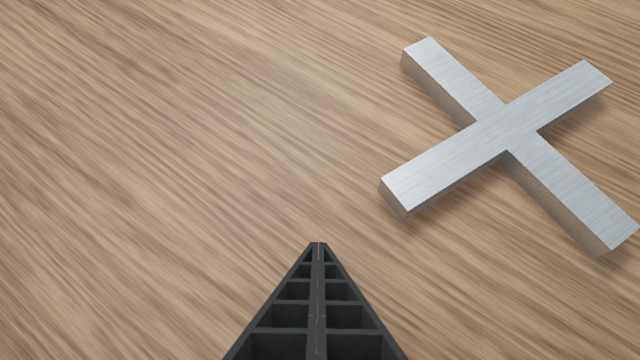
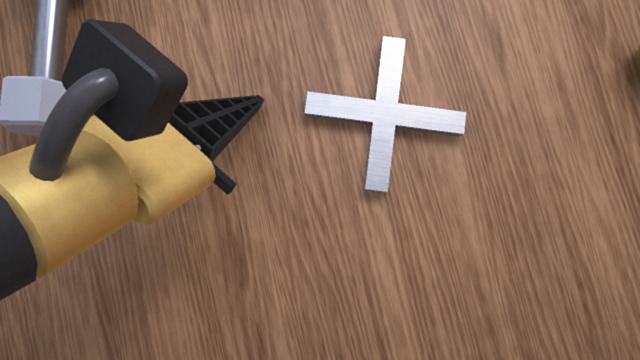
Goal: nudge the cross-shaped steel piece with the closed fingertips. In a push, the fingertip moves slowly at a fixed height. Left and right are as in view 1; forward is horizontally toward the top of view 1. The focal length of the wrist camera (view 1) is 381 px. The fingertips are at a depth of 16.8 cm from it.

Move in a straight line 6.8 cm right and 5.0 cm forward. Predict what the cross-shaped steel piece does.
It slides along with almost no turn.

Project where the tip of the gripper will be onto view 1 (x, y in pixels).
(451, 158)

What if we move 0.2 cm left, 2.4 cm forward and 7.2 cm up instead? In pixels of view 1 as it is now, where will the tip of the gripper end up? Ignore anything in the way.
(313, 106)
